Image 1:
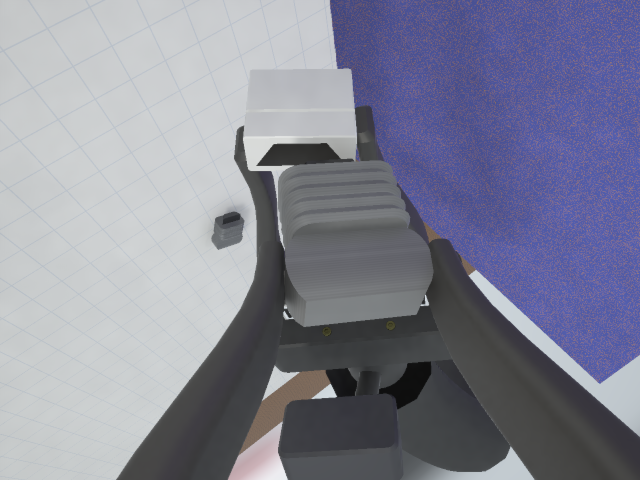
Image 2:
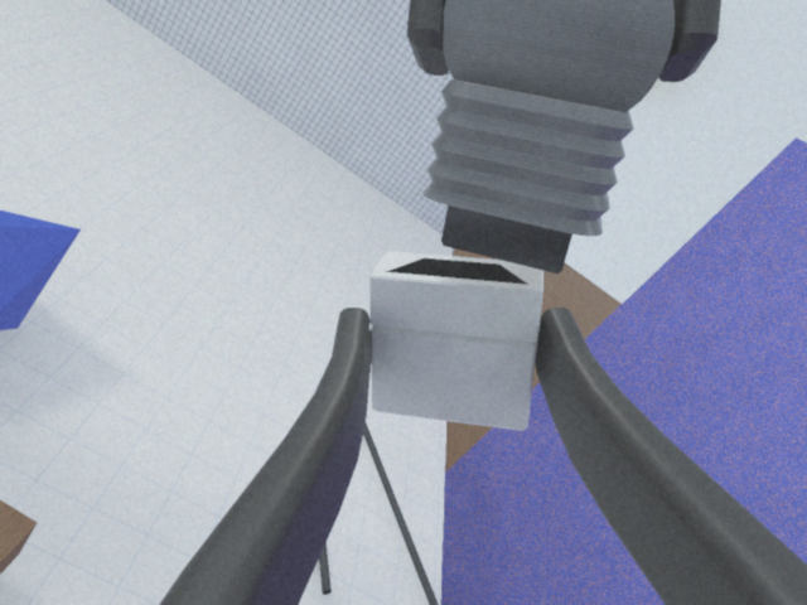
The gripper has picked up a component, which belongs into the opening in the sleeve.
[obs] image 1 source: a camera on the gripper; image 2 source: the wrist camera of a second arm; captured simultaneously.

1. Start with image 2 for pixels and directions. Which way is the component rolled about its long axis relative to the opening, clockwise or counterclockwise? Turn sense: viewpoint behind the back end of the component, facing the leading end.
clockwise
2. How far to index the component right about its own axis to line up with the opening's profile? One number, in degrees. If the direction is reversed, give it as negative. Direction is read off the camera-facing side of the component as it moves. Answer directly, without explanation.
+5
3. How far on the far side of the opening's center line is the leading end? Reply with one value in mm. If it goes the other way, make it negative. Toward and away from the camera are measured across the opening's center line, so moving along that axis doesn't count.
-2
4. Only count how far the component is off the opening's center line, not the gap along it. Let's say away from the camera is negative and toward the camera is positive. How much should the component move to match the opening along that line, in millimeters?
-2 mm
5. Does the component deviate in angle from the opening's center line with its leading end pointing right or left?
left
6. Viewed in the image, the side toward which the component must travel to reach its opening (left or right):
Left
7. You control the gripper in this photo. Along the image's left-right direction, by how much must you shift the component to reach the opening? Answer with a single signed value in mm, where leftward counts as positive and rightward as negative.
+8 mm
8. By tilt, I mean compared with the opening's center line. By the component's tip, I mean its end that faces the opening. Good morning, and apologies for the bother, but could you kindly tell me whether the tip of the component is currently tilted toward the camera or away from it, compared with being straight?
Toward
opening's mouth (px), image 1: [300, 154]
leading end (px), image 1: [328, 167]
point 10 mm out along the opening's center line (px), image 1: [300, 178]
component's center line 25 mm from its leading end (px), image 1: [344, 229]
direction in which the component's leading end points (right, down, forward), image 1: [-0.16, -0.77, 0.61]
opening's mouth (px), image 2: [458, 269]
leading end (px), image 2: [501, 255]
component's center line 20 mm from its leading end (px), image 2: [525, 154]
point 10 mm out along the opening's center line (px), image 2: [460, 222]
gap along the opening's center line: 4 mm
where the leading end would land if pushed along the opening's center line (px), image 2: [500, 275]
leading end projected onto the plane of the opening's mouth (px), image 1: [328, 157]
